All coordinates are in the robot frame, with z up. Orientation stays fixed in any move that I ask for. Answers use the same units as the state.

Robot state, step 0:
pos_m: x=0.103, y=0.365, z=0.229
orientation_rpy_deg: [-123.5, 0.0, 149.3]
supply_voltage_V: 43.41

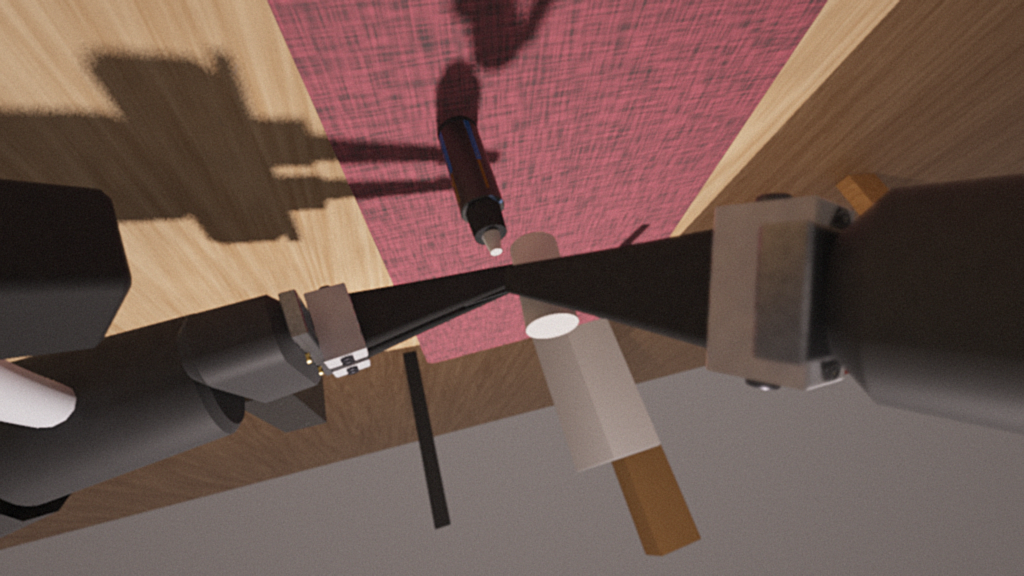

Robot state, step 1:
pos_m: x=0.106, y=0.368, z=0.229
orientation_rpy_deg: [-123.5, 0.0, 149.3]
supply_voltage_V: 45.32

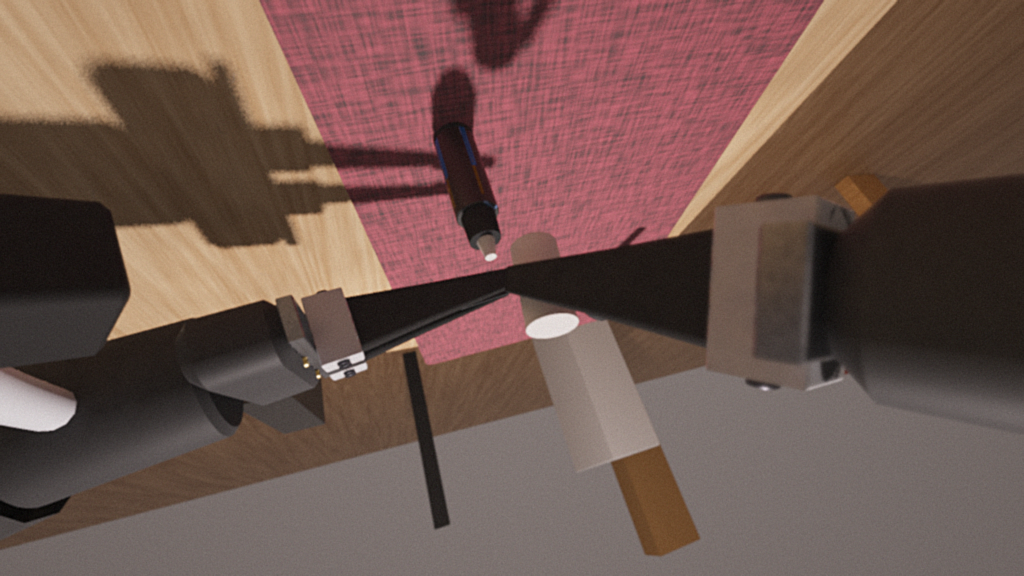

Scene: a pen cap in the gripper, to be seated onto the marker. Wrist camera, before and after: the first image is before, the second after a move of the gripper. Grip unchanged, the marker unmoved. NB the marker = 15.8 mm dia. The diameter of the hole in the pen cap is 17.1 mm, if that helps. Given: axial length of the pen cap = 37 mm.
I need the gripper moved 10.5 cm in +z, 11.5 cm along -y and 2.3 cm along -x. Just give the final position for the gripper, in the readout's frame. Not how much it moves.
x=0.083, y=0.253, z=0.334
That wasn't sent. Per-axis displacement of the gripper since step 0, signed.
x=0.003, y=0.003, z=0.000
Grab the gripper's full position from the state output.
x=0.106, y=0.368, z=0.229
